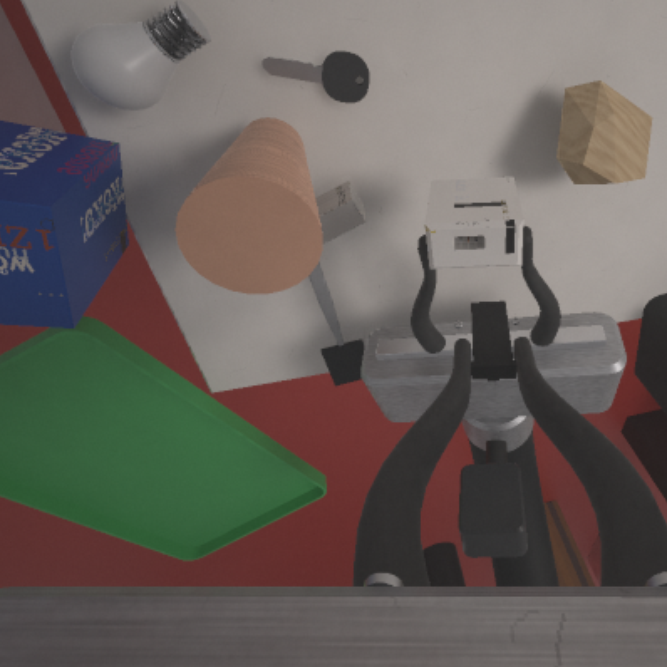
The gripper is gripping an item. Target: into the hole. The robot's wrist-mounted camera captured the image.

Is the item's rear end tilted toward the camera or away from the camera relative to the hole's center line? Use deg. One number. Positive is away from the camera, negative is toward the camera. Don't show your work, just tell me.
2

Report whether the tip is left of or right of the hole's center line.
Right

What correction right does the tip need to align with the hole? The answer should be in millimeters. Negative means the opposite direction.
-6.2

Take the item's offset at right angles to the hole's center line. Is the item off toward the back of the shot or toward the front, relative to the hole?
Toward the back
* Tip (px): (488, 307)
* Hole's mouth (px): (468, 243)
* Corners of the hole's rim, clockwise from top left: (452, 236), (484, 235), (484, 248), (453, 250)
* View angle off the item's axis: 42°
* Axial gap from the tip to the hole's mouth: 28.5 mm
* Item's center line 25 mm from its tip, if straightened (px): (491, 359)
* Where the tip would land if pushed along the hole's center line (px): (485, 262)
